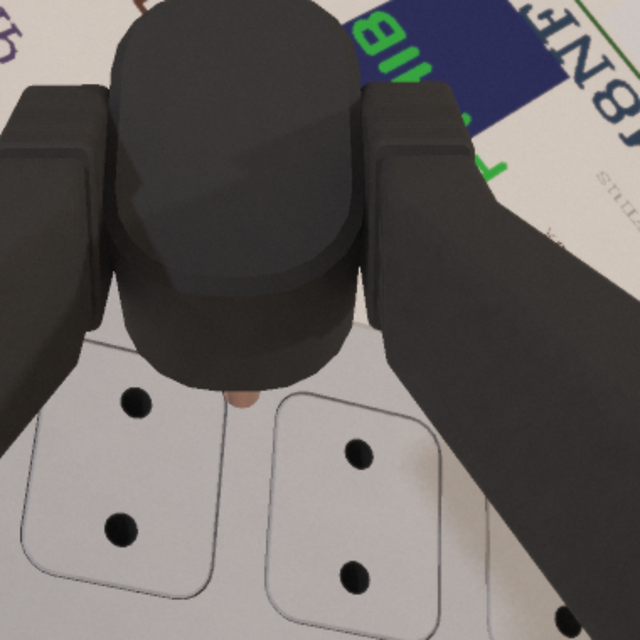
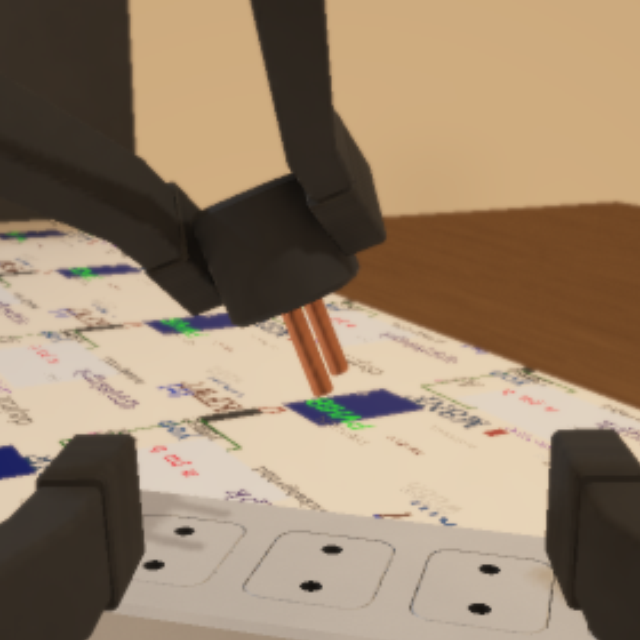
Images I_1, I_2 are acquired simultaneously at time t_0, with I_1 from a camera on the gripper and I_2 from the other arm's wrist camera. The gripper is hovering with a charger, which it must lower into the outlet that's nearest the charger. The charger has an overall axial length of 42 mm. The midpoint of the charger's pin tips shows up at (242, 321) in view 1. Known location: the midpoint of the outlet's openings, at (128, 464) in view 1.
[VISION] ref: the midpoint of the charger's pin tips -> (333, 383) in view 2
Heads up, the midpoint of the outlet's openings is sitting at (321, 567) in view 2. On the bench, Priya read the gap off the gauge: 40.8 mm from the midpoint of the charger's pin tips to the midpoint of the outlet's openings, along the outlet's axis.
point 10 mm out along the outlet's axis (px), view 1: (152, 442)
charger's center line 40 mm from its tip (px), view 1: (234, 137)
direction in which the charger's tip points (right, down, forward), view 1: [0.04, 0.54, 0.84]
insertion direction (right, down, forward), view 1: [-0.36, 0.46, 0.81]
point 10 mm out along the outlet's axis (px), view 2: (322, 526)
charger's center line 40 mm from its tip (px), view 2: (260, 200)
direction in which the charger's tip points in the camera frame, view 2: [0.37, 0.90, 0.25]
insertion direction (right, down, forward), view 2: [-0.02, 0.92, 0.39]
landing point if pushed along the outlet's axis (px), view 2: (328, 557)
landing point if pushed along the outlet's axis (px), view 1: (134, 428)

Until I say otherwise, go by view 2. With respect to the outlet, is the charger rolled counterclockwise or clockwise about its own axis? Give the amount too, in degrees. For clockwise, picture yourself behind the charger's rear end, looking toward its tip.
counterclockwise, 4°

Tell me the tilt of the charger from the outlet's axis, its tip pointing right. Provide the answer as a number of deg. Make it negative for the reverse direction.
23

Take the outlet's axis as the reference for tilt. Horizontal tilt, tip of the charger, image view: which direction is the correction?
Left

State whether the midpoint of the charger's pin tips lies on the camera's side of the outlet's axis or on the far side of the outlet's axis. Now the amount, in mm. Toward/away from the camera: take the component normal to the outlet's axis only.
far side, 5.3 mm

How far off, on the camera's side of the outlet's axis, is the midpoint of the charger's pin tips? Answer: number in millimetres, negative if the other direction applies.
-5.3

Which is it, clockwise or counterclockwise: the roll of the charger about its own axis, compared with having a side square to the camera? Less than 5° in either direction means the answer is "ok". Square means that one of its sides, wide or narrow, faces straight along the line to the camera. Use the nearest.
clockwise

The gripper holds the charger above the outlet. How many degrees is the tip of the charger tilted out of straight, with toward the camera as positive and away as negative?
+7°

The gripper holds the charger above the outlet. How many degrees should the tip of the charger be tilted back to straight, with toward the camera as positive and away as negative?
-7°

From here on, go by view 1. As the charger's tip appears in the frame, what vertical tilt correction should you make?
Tip tilted up

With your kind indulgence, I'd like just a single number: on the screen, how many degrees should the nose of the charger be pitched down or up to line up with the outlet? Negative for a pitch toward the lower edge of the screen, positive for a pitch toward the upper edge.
+3°
